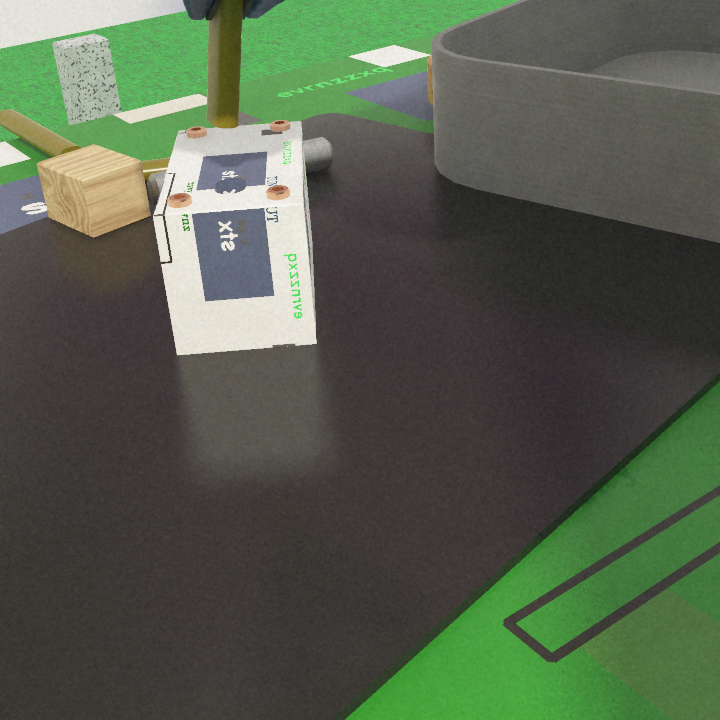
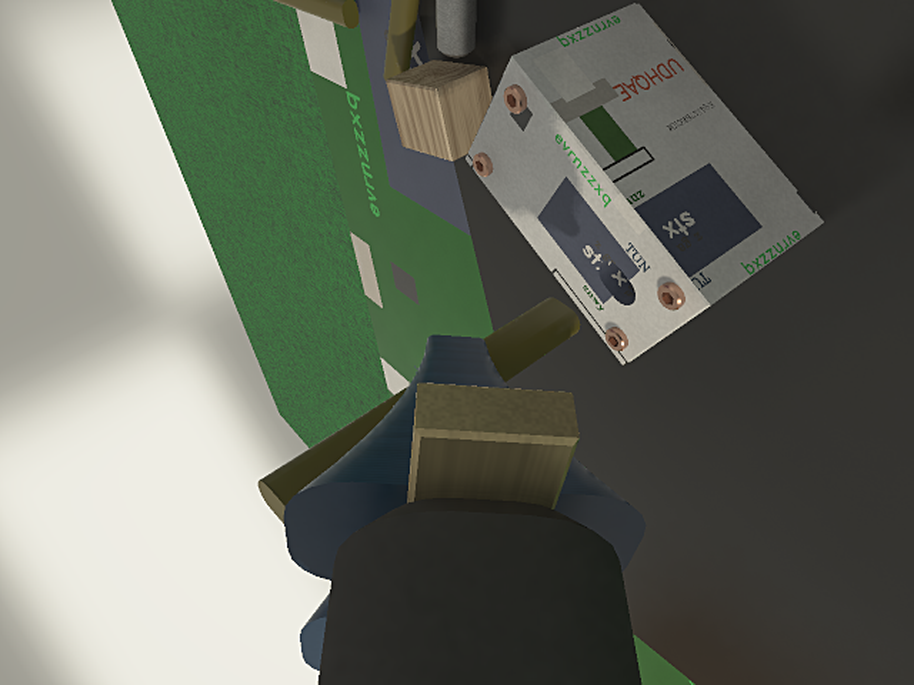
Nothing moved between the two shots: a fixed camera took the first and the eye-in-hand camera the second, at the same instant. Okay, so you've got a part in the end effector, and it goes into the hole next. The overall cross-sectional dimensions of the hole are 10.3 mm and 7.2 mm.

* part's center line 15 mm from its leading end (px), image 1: (224, 54)
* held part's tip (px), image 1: (222, 121)
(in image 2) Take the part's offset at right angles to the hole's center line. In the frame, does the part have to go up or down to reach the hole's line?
It has to go down in the frame.
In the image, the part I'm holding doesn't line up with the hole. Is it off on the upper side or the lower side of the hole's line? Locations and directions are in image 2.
upper
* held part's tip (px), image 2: (561, 316)
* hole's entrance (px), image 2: (616, 283)
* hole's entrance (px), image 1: (230, 185)
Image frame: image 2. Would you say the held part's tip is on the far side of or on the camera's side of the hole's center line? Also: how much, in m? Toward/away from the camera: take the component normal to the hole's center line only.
0.0001 m to the far side
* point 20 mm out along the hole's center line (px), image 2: (543, 331)
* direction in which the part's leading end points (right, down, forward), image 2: [0.71, -0.44, 0.55]
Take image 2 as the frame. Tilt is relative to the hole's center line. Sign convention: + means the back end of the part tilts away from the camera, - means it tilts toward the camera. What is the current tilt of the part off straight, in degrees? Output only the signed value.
-9.1
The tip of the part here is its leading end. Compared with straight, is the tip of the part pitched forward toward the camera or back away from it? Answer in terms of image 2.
The tip is pitched back away from the camera.
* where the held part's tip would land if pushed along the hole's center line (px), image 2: (614, 280)
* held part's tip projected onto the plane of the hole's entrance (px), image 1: (230, 184)
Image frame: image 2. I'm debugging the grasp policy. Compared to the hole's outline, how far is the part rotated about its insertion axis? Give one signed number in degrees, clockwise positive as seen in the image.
-23.9°
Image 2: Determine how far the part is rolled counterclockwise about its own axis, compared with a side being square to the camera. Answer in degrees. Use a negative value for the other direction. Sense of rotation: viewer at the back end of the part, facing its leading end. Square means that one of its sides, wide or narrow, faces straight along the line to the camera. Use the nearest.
30.1
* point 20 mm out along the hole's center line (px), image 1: (219, 100)
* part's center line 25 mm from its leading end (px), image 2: (469, 377)
